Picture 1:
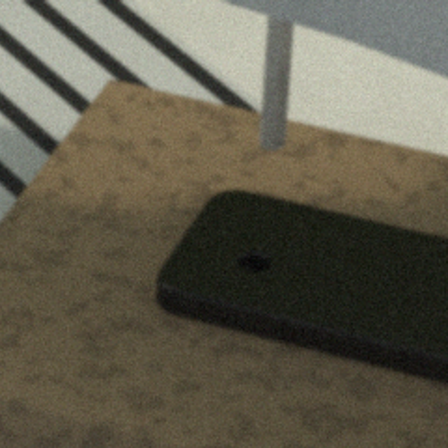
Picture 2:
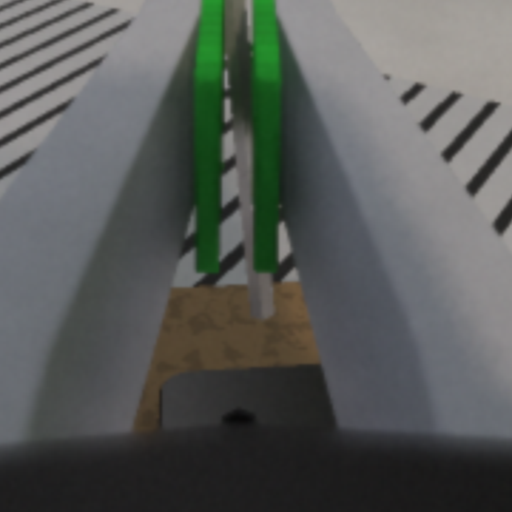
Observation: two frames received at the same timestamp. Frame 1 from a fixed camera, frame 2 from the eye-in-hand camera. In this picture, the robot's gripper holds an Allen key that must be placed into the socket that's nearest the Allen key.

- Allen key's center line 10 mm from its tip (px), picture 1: [276, 80]
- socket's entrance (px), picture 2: [239, 422]
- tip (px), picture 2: [262, 312]
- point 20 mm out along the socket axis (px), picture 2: [240, 287]
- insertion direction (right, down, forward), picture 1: [0.03, 0.74, 0.67]
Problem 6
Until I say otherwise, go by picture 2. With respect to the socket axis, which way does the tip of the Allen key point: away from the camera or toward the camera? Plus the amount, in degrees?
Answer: 1° away
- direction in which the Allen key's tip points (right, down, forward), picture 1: [0.07, 0.68, 0.73]
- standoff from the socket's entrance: 16.0 mm
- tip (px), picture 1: [272, 144]
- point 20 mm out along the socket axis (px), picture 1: [268, 129]
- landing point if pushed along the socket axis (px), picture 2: [261, 419]
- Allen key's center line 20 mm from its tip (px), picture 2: [249, 173]
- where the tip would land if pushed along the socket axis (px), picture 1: [261, 249]
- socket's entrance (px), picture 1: [255, 261]
